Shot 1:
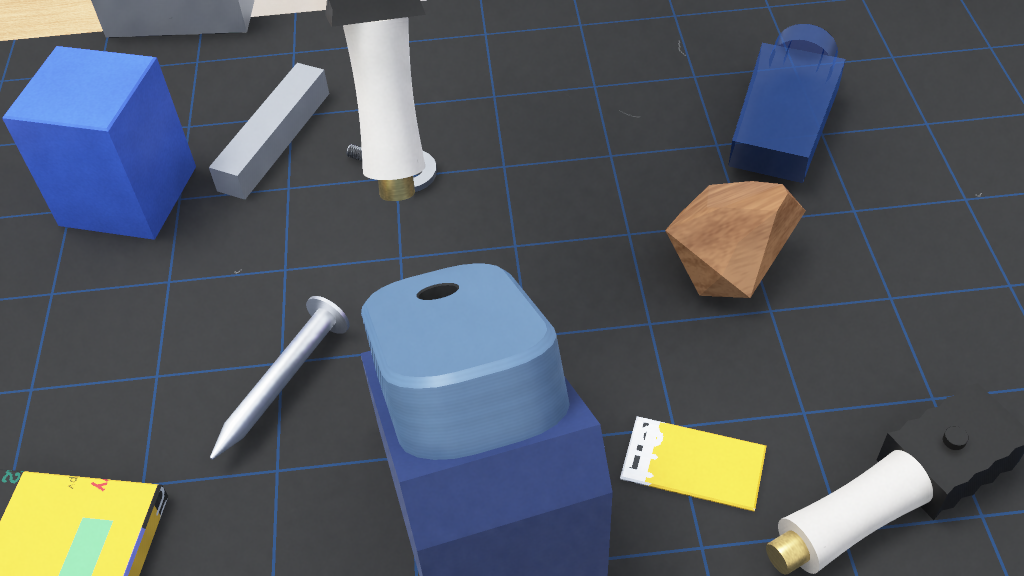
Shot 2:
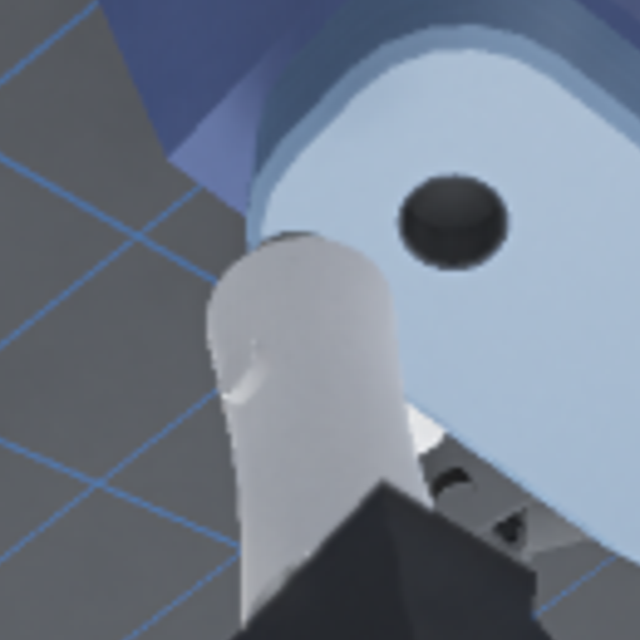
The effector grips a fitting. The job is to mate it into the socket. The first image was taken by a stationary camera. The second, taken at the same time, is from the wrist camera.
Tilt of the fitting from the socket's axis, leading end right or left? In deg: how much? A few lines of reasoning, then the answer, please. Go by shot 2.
Leading end at [292, 273]
30 mm back along its center line: [341, 548]
If it were straight, that would be at [266, 547]
The difference has a component of 74.0 px right
At about 16.93 px/mm, that's 74.0 / 16.93 = 4.4 mm
Its rear end leans asin(4.4 / 30) = 8° that way, so its leading end points left
So: Left, 8°
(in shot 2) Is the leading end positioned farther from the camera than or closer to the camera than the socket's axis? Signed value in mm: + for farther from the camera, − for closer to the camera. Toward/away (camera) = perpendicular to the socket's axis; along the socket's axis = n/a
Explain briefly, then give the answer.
Shot 2: leading end at [292, 273], socket at [453, 223]
Shot 1: leading end at [397, 194], socket at [437, 291]
Let g be the gap along the axis, d the offset away from shot 2's camera, and s the offset to the right in shot 2
s ≈ -11.9 mm
In shot 2 it looks 3.3 mm out along the axis: 0.51 g + 0.86 d + 0.05 s = 3.3
In shot 1 it looks 21.6 mm out along the axis: 0.94 g - 0.24 d - 0.24 s = 21.6
Solving: g = 18.3 mm, d = -6.3 mm
So: -6.3
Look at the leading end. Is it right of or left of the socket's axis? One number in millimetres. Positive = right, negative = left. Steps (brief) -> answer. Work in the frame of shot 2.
Leading end at [292, 273], socket at [453, 223]
Gap along the axis ≈ 18.3 mm
Pushed straight in, it lands at [304, 147]
Its miss has a component of 150.8 px left
Scale that way ≈ 12.69 px/mm
Offset = 150.8 / 12.69 = 11.9 mm
So: -11.9
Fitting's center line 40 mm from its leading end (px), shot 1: [373, 2]
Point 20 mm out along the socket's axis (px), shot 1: [416, 198]
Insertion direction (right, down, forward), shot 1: [0.19, 0.92, 0.35]
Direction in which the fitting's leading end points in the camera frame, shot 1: [0.07, 0.90, 0.44]
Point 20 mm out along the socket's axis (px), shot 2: [456, 368]
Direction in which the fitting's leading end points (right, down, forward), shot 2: [-0.15, -0.38, 0.92]
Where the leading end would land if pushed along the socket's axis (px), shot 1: [416, 275]
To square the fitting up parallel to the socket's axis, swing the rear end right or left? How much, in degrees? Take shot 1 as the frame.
Left, 6°
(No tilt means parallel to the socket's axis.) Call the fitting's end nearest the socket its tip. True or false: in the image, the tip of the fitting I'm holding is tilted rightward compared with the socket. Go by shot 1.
False
